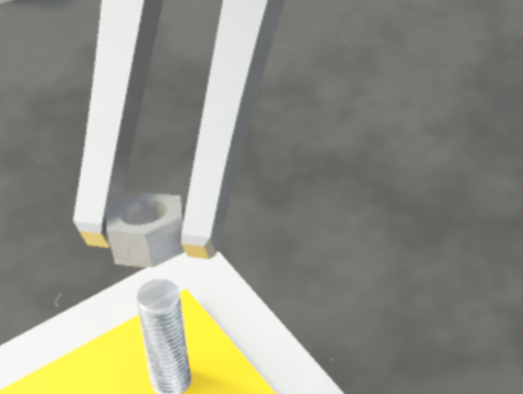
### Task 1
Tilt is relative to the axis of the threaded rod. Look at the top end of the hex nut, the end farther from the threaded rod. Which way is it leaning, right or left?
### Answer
Left

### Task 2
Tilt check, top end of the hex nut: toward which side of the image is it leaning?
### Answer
Left

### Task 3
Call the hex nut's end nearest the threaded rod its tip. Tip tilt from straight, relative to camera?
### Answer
20° toward the camera.

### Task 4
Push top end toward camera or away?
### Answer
toward

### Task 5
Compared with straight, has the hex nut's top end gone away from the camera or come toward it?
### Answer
Away

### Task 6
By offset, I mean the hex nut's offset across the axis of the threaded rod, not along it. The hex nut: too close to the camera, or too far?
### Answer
Too far
